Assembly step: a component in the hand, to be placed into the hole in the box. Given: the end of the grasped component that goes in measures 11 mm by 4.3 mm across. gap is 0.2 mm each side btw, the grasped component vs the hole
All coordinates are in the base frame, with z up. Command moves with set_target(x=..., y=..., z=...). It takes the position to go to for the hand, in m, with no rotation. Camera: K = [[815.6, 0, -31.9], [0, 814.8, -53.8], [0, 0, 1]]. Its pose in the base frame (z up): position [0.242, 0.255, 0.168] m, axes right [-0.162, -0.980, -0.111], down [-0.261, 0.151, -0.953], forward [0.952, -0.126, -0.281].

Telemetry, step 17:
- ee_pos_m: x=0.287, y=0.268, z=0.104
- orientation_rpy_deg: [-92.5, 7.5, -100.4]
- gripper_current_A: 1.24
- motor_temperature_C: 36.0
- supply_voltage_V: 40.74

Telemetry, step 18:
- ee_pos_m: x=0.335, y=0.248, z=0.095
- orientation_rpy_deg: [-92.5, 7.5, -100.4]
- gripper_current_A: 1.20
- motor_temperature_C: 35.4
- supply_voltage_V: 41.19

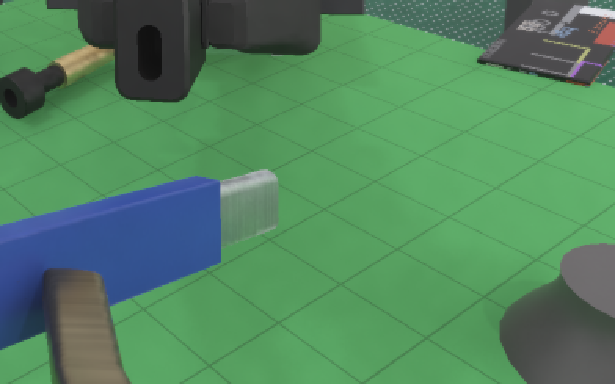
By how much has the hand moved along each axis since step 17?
x=0.048, y=-0.020, z=-0.009

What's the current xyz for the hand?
x=0.335, y=0.248, z=0.095

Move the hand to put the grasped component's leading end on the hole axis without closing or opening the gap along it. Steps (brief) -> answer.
Now at x=0.335, y=0.248, z=0.095
Move by x=0.017, y=0.017, z=0.024
x: 0.335 + 0.017 = 0.352
y: 0.248 + 0.017 = 0.265
z: 0.095 + 0.024 = 0.119
Answer: set_target(x=0.352, y=0.265, z=0.119)

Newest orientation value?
[-92.5, 7.5, -100.4]
